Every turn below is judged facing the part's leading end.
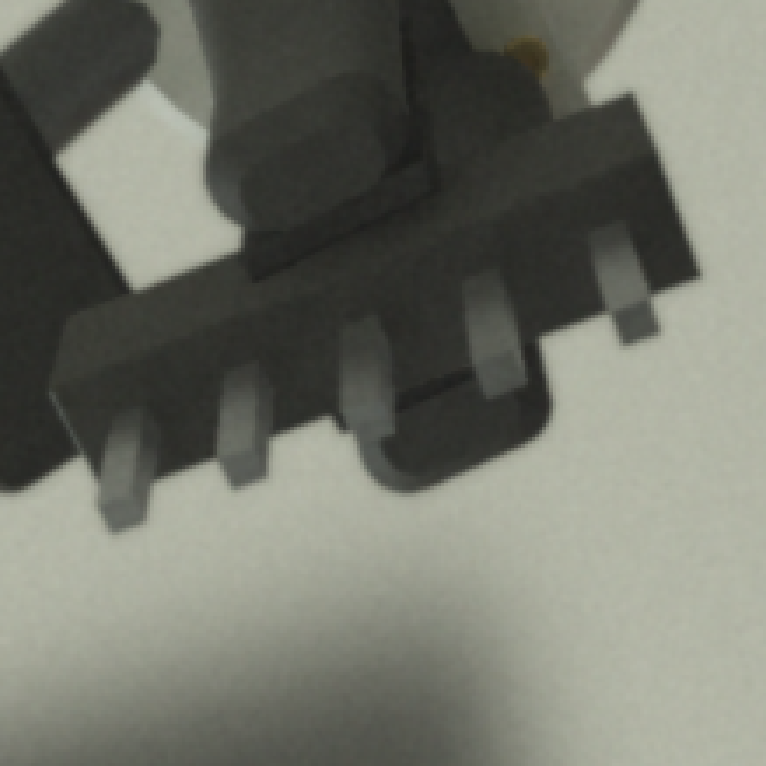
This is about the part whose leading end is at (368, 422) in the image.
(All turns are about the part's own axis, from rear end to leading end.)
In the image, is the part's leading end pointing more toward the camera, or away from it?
Toward
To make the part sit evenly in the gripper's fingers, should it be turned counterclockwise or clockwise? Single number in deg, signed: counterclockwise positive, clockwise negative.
5
